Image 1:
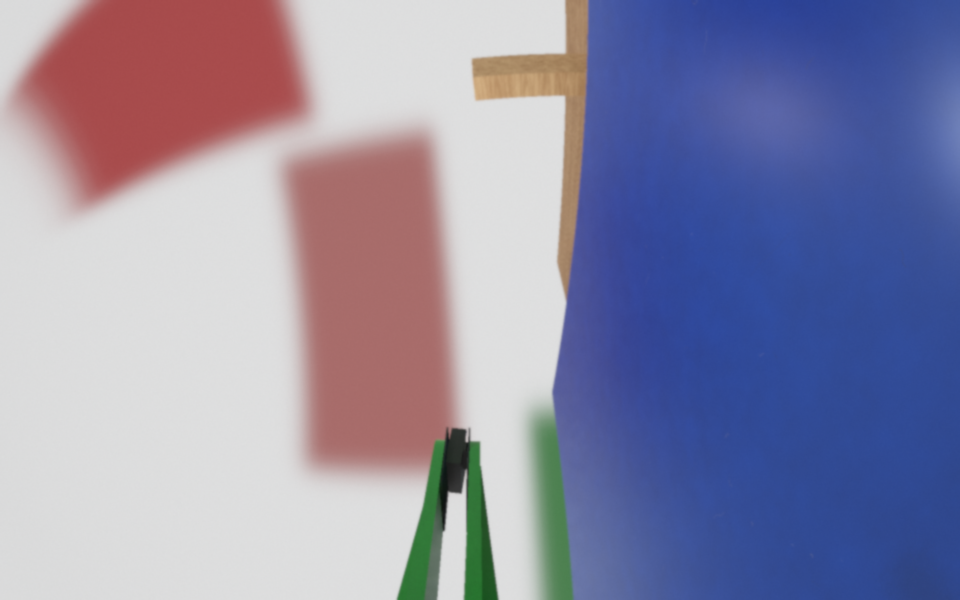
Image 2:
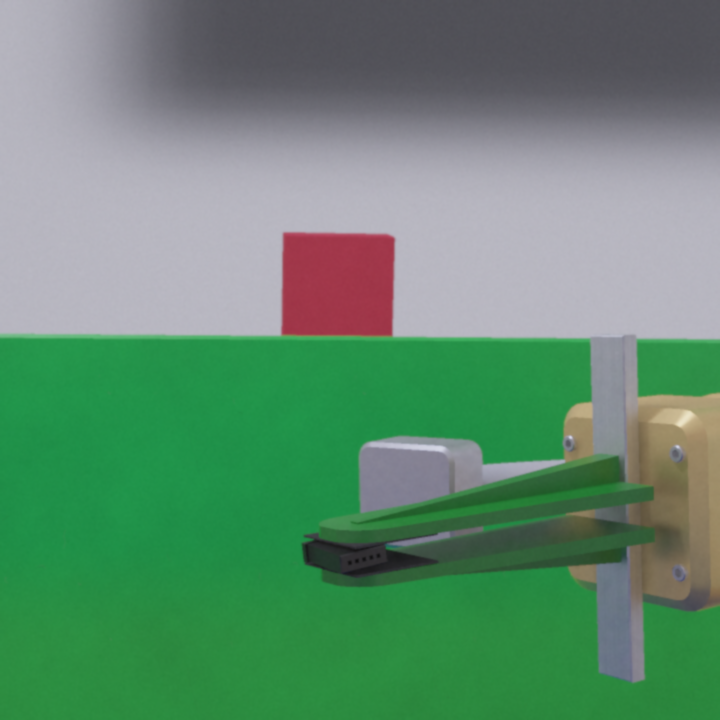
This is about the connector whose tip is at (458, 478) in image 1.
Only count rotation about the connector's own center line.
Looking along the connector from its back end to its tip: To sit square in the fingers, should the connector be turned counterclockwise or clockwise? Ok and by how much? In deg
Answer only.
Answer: Counterclockwise, 5 deg
